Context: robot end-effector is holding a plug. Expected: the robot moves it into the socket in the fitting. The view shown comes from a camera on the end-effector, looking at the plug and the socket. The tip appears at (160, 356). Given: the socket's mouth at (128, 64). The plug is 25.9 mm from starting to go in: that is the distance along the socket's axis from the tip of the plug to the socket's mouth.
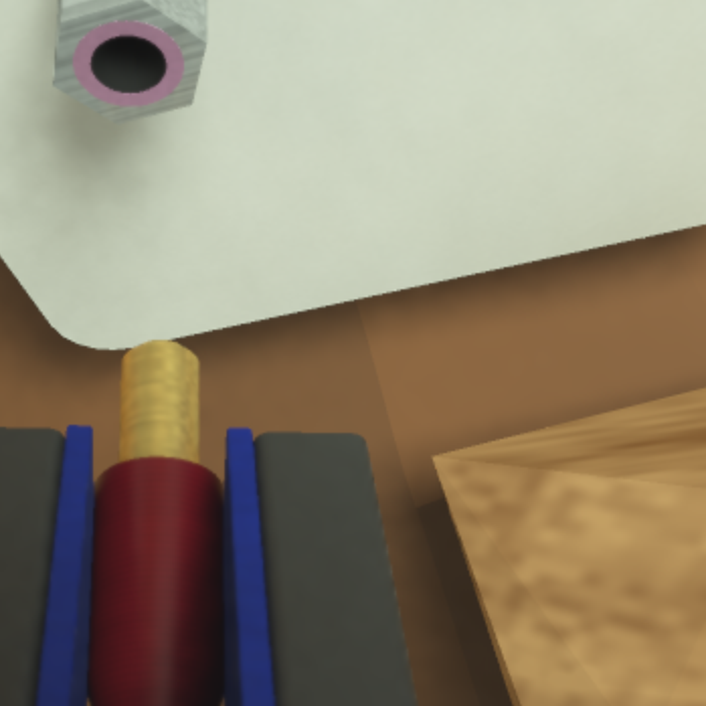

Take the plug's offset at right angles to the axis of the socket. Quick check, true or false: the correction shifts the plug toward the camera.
True

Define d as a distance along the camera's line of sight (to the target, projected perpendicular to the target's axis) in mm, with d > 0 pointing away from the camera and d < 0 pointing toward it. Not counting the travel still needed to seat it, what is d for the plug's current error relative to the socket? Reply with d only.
1.9

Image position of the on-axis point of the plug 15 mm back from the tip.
(157, 542)

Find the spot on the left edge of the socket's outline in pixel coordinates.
(90, 63)

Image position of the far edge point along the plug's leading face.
(159, 371)

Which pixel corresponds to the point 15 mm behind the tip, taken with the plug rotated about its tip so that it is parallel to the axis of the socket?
(157, 542)

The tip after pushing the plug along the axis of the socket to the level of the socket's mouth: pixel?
(164, 85)
